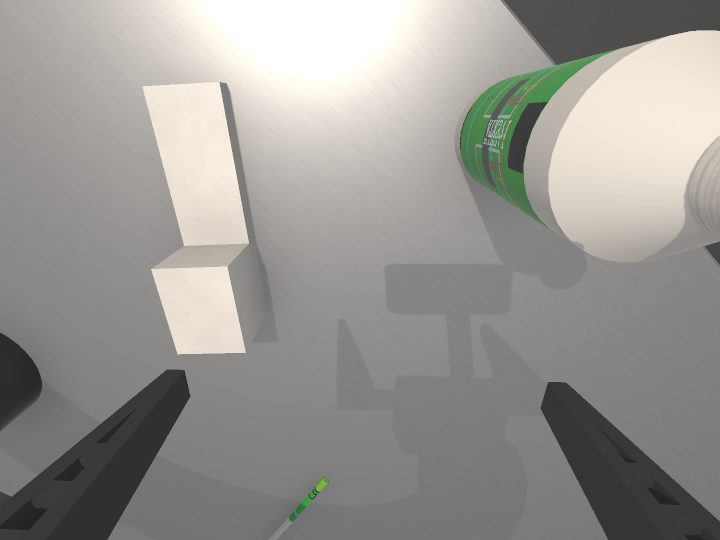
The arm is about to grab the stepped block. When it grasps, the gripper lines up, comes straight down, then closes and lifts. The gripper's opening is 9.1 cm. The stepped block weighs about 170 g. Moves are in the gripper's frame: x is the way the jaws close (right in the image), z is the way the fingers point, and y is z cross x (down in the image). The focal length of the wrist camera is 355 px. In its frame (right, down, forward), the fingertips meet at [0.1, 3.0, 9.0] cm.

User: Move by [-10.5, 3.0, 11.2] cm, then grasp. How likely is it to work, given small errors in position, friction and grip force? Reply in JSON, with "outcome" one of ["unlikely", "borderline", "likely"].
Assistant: {"outcome": "unlikely"}

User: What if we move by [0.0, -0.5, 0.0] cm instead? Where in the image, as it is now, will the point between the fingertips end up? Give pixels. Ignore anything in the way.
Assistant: [364, 373]

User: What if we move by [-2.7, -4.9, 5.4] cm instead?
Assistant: [290, 163]

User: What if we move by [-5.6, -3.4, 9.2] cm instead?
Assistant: [247, 183]

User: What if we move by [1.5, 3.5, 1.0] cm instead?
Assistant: [409, 452]
